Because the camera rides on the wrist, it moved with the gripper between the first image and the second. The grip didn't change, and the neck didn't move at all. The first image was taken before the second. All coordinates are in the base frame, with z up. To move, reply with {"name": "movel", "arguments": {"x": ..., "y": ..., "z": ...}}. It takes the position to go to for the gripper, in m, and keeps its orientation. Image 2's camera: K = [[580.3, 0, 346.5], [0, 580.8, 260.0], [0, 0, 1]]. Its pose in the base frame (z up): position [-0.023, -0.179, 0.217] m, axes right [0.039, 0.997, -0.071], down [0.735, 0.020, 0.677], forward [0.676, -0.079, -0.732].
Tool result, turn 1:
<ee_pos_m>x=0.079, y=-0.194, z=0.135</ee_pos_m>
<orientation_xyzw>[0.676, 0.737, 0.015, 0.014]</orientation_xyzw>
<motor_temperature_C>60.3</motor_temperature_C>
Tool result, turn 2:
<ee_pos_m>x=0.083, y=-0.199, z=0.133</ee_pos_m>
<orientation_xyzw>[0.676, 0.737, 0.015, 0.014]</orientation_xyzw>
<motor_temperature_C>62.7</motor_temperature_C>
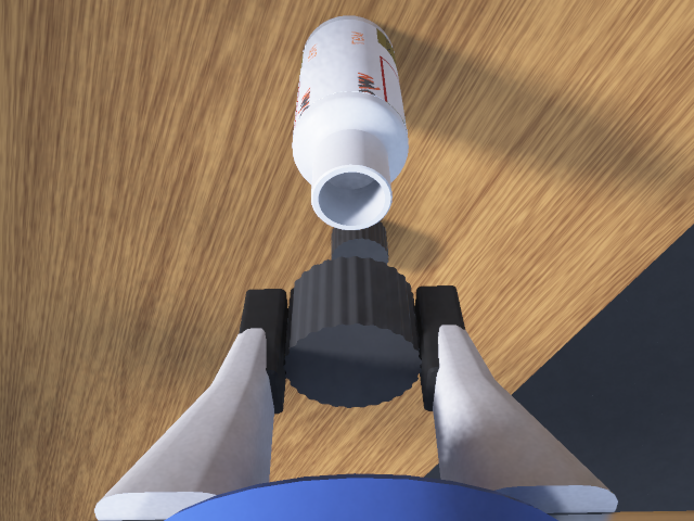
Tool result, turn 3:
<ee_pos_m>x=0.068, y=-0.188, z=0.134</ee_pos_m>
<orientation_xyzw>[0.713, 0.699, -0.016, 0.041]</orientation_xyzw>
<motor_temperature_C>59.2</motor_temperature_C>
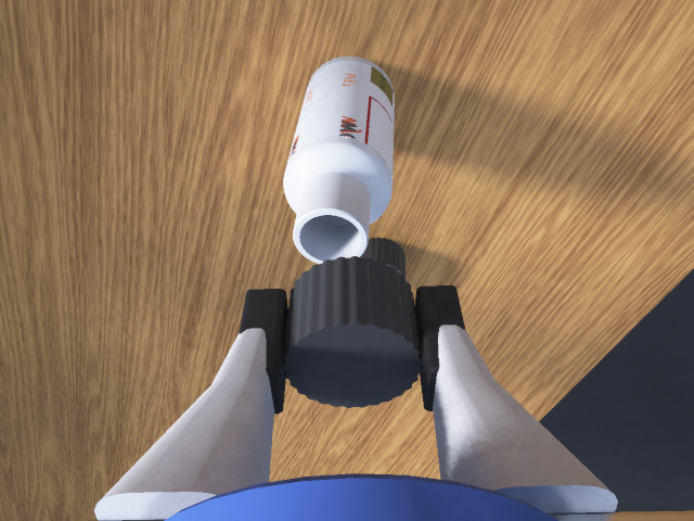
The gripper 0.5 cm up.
{"name": "movel", "arguments": {"x": 0.068, "y": -0.188, "z": 0.139}}
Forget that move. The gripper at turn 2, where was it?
x=0.083, y=-0.199, z=0.133
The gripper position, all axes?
x=0.068, y=-0.188, z=0.134
